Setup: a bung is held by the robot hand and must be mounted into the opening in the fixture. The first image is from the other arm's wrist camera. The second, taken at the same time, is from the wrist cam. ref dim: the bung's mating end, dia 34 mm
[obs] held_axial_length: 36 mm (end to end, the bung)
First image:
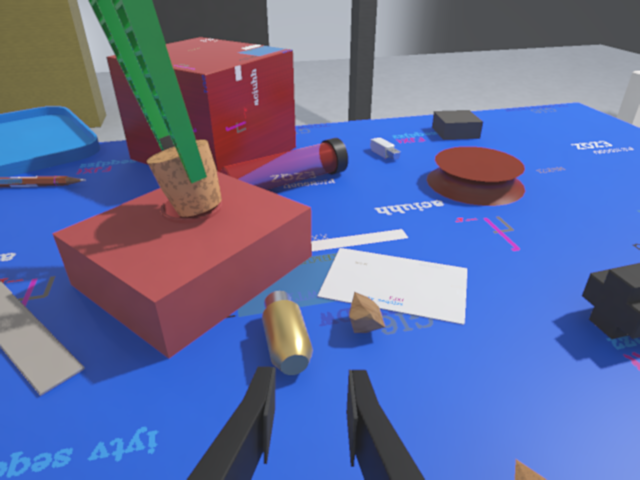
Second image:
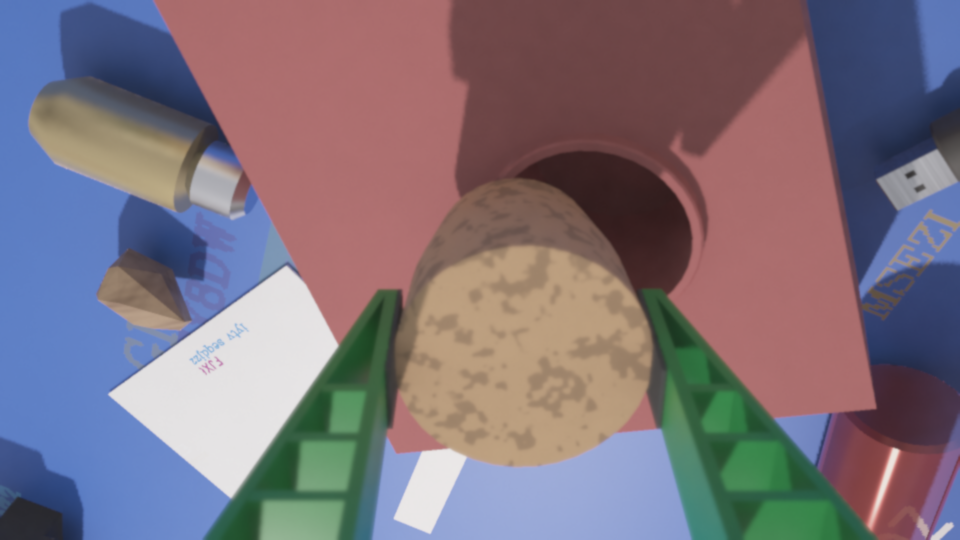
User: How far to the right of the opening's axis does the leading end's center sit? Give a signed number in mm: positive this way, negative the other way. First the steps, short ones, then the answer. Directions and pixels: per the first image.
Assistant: Leading end at (200, 206), opening at (191, 204)
Gap along the axis ≈ 4.0 mm
Pushed straight in, it lands at (201, 211)
Its miss has a component of 8.5 px to the right
Scale that way ≈ 1.65 px/mm
Offset = 8.5 / 1.65 = 5.2 mm
So: +5.2

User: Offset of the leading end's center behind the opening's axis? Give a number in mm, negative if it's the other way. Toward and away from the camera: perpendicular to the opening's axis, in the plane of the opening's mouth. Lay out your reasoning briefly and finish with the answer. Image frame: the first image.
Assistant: The first image: leading end at (200, 206), opening at (191, 204)
The second image: leading end at (514, 253), opening at (590, 239)
Let g be the gap along the axis, d the offset away from the first image's camera, and s the offset to the right in the first image
s ≈ 5.2 mm
In the first image it looks -1.7 mm out along the axis: 0.89 g + 0.46 d = -1.7
In the second image it looks -12.0 mm across the axis (right is positive): 0.99 d - 0.11 s = -12.0
Solving: g = 4.1 mm, d = -11.5 mm
So: -11.5

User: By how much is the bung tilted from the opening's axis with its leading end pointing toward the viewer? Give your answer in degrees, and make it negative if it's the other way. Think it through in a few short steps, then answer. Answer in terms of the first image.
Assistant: Leading end at (200, 206)
10 mm back along its center line: (194, 191)
If it were straight, that would be at (197, 191)
The difference has a component of 1.3 px away from the viewer
At about 0.73 px/mm, that's 1.3 / 0.73 = 1.8 mm
Its tail end leans asin(1.8 / 10) = 10° that way, so its leading end points toward the viewer
So: +10

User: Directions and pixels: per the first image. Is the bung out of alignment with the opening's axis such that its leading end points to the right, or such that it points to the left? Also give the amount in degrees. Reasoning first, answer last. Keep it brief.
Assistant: Leading end at (200, 206)
10 mm back along its center line: (194, 191)
If it were straight, that would be at (197, 191)
The difference has a component of 3.7 px to the left
At about 1.71 px/mm, that's 3.7 / 1.71 = 2.2 mm
Its tail end leans asin(2.2 / 10) = 13° that way, so its leading end points to the right
So: right, 13°
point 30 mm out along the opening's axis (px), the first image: (183, 160)
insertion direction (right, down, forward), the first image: [0.00, 0.84, 0.54]
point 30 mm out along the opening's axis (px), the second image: (562, 350)
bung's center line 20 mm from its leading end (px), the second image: (519, 309)
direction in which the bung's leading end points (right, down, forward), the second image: [0.00, -0.44, 0.90]
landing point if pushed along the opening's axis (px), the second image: (519, 240)

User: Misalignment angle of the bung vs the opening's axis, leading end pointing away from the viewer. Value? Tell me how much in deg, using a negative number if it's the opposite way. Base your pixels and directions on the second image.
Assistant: +12

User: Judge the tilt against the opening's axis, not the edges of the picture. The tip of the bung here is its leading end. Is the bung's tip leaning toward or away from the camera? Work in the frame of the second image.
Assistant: It's leaning away from the camera.
